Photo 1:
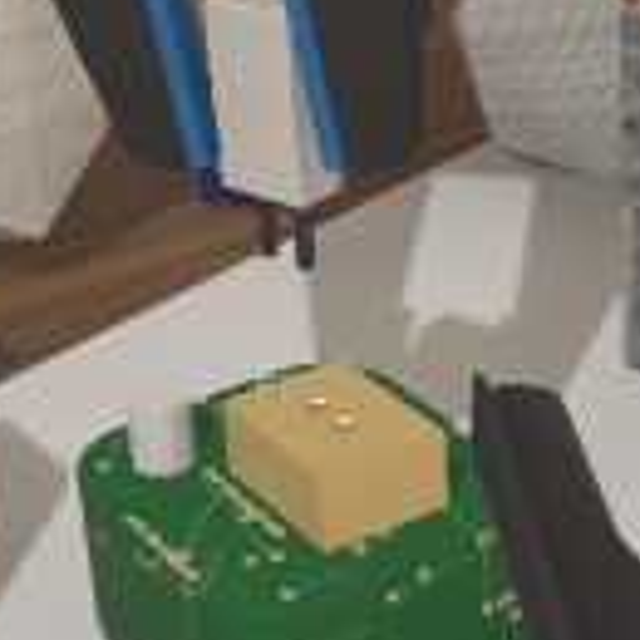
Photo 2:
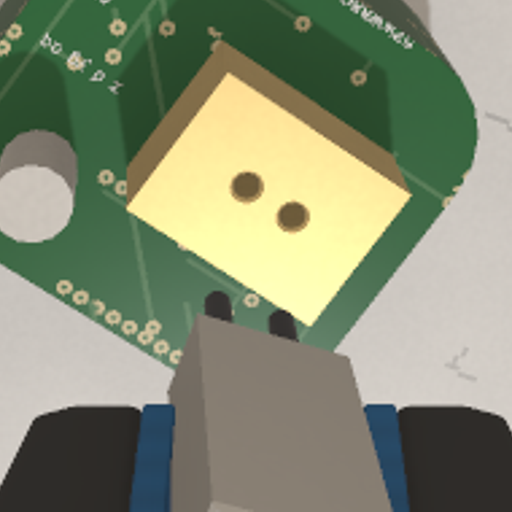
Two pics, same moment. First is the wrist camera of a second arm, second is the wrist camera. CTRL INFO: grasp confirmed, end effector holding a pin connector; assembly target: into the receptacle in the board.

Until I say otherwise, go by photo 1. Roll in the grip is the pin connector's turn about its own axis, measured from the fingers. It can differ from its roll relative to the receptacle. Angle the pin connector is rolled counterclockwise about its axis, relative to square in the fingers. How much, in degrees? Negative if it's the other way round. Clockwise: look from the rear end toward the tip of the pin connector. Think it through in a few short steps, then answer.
Across its tip, its midline runs from [263, 251] to [313, 267]
Square in the fingers, that would run from [257, 256] to [319, 263]
So it's rolled about 20° clockwise
So: -20
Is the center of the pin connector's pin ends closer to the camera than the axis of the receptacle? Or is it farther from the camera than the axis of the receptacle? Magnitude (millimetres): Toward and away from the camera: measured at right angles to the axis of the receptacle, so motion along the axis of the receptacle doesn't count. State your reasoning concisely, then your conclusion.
Photo 1: tip at [288, 259], receptacle at [330, 416]
Photo 2: tip at [249, 312], receptacle at [270, 202]
Let g be the gap along the axis, d the offset away from photo 1's camera, and s the offset to the right in photo 1
s ≈ -3.1 mm
In photo 1 it looks 16.4 mm out along the axis: 0.87 g + 0.5 d = 16.4
In photo 2 it looks 7.5 mm out along the axis: 0.43 g - 0.88 d - 0.2 s = 7.5
Solving: g = 18.2 mm, d = 1.1 mm
So: farther, 1.1 mm
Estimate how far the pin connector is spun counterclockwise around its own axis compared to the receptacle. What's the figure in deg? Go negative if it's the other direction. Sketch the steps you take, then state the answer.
Across its tip, its midline runs from [263, 251] to [313, 267]
Matched to the receptacle, that would run from [271, 248] to [305, 271]
So it's rolled about 16° counterclockwise
So: 16
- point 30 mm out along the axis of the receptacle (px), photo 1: [310, 156]
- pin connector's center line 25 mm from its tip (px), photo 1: [268, 28]
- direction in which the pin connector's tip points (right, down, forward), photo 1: [0.09, 0.88, 0.47]
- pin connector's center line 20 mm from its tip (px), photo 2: [275, 482]
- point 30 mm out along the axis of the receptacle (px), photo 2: [312, 396]
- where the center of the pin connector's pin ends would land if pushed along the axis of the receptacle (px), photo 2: [232, 206]
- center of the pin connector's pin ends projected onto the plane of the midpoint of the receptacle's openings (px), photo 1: [301, 413]
